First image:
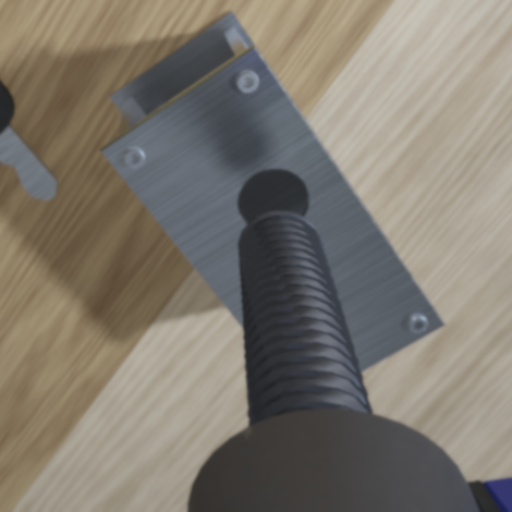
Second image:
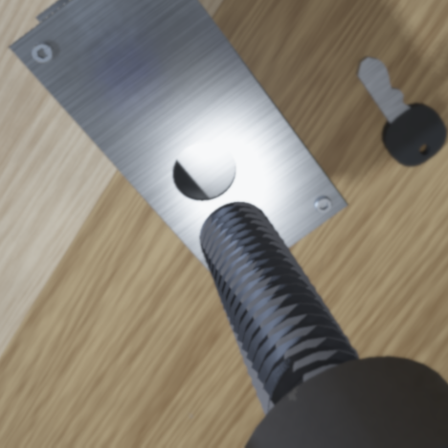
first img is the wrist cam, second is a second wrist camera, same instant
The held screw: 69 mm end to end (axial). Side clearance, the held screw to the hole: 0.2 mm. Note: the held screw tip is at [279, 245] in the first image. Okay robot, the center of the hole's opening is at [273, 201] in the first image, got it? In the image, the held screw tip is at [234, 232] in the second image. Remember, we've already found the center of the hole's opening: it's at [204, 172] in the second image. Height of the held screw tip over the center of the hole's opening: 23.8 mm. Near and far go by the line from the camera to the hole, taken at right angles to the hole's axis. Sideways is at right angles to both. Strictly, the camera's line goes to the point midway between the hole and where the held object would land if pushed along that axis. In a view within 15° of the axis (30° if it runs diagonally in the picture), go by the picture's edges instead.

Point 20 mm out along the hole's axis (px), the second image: [215, 212]

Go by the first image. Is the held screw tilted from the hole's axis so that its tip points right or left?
Right

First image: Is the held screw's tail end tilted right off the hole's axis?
No

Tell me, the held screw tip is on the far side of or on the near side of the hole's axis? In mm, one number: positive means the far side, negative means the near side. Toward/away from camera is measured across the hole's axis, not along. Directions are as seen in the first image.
-4.0

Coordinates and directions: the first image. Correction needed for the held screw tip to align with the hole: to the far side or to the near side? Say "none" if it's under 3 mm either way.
Far side
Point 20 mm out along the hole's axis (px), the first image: [292, 249]
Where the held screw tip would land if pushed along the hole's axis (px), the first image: [259, 189]
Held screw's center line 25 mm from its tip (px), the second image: [272, 306]
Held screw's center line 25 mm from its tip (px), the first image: [295, 334]

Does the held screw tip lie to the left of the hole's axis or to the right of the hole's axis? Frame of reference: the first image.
Left

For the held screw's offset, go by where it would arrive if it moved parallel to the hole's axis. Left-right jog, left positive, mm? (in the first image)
-2.0 mm
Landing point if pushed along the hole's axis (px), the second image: [217, 182]

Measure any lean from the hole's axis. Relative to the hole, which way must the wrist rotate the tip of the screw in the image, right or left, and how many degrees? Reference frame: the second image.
Right, 5.5 degrees

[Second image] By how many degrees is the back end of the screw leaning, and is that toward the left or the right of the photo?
5.5°, toward the right.

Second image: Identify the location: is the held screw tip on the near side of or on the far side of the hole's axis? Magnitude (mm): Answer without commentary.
Far side, 3.8 mm

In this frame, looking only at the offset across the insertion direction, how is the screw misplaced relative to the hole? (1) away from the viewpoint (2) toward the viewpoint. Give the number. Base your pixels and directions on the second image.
1
